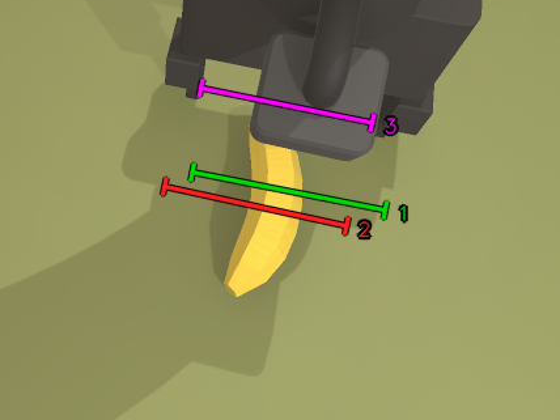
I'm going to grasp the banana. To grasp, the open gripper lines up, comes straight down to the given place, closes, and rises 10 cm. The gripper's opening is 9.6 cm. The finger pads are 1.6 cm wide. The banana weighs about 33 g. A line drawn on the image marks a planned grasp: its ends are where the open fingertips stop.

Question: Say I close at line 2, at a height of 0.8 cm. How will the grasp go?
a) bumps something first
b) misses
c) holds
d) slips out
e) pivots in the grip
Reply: c
